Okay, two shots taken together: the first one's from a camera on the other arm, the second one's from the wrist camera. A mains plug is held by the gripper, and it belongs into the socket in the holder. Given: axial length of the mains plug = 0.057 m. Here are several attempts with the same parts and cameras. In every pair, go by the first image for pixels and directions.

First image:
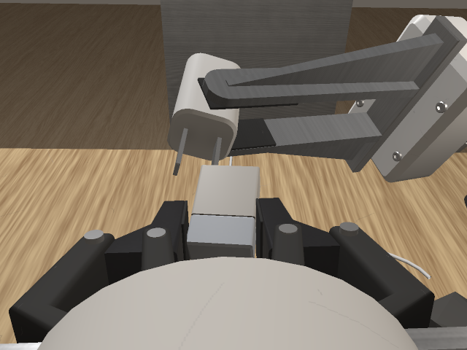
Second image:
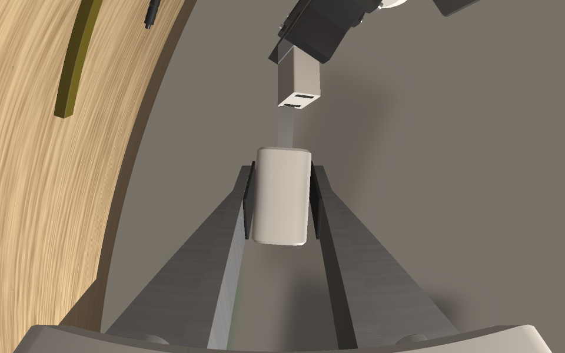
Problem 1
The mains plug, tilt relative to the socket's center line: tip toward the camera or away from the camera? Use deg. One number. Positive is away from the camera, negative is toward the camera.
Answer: -3
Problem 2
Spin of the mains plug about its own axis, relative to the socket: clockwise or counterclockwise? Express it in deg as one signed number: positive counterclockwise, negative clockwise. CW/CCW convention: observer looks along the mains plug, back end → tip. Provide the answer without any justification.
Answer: 20
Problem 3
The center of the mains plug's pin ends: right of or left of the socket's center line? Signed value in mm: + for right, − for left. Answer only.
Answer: -12
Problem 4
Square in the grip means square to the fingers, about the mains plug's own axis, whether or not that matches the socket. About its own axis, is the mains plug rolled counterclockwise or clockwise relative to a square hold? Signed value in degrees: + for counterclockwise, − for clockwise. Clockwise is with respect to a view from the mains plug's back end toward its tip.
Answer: 0
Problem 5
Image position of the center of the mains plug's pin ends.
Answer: (194, 174)
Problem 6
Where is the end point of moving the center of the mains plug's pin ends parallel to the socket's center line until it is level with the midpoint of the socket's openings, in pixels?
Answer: (194, 175)

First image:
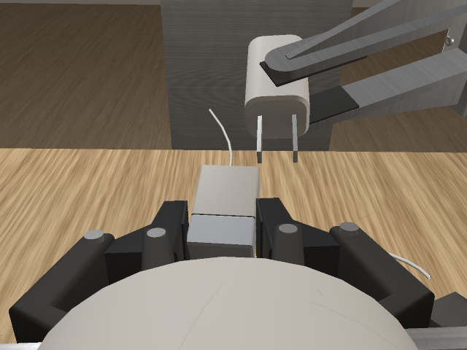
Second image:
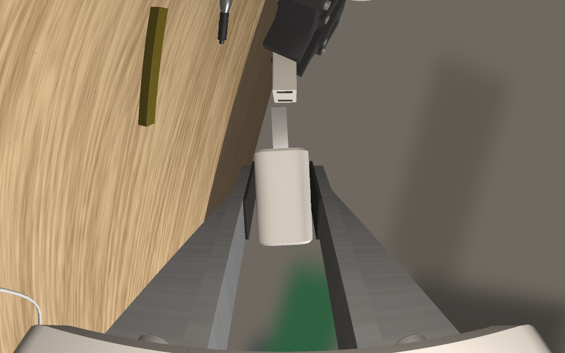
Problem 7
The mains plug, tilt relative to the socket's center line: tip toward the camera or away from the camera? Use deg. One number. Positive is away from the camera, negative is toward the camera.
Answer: 3
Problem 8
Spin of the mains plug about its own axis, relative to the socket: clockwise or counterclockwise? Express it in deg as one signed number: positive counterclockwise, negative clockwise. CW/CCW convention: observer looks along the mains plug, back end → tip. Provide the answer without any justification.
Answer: -2
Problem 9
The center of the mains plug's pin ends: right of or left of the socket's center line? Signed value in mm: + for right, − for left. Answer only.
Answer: 15
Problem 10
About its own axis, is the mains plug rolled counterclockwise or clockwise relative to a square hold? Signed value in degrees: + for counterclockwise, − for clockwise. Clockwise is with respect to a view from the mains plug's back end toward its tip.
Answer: 0
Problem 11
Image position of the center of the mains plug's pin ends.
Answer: (277, 157)
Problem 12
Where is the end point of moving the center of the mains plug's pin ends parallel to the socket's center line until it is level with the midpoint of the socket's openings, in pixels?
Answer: (275, 183)
